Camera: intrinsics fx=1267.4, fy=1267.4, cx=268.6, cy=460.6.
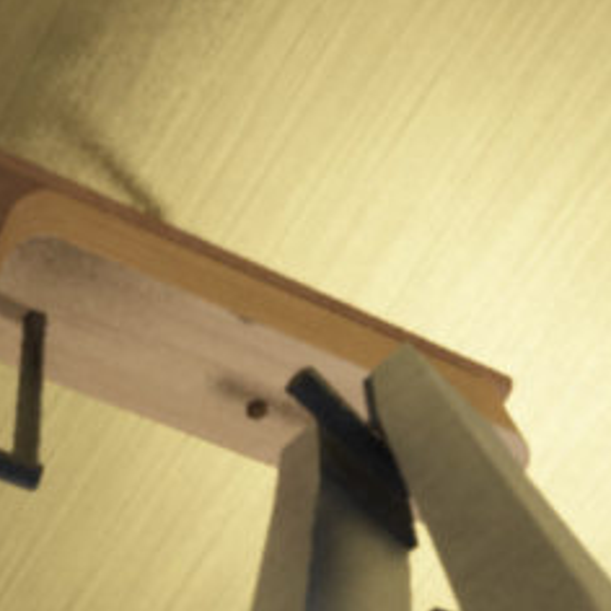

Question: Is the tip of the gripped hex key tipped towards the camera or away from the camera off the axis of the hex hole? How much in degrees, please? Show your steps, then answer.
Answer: Tip at (307, 376)
50 mm back along its center line: (376, 450)
If it were straight, that would be at (356, 517)
The difference has a component of 53.4 px towards the camera
At about 5.24 px/mm, that's 53.4 / 5.24 = 10.2 mm
Its rear end leans asin(10.2 / 50) = 12° that way, so its tip points away from the camera
Answer: away, 12 degrees
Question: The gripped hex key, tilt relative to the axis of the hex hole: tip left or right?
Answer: left
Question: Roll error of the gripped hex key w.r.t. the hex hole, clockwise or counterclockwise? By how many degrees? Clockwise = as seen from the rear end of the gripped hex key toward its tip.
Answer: Hard to tell from this view: probably between 35 degrees clockwise and 5 degrees clockwise. A closer look or another angle would help.
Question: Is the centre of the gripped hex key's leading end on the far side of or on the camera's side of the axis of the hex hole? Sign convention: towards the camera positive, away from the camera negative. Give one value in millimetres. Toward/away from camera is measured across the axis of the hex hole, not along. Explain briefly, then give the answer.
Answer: Tip at (307, 376), hex hole at (257, 410)
Gap along the axis ≈ 16.5 mm
Pushed straight in, it lands at (295, 340)
Its miss has a component of 55.9 px towards the camera
Scale that way ≈ 4.25 px/mm
Offset = 55.9 / 4.25 = 13.2 mm
Answer: 13.2
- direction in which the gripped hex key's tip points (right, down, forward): [-0.19, -0.29, 0.94]
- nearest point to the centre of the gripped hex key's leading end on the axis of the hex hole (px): (267, 449)
